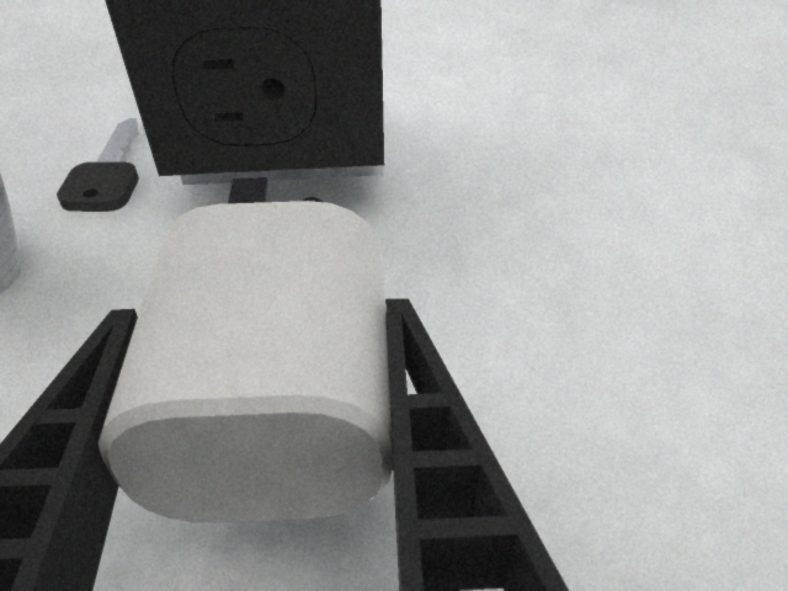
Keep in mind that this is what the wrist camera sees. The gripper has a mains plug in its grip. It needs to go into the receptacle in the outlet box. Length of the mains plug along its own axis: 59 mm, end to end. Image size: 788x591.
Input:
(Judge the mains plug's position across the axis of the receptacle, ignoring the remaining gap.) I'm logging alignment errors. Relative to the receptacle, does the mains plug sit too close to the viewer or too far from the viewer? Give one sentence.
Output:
It sits too far from the viewer.

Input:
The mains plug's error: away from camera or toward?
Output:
Away from the camera.

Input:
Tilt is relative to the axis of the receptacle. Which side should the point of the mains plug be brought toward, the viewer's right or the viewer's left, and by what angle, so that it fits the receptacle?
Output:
The viewer's left, 2°

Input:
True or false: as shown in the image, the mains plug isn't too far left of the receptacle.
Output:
True

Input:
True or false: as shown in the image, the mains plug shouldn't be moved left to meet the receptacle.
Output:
False

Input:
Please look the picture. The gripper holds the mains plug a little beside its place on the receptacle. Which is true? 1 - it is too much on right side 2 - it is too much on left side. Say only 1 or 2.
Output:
1
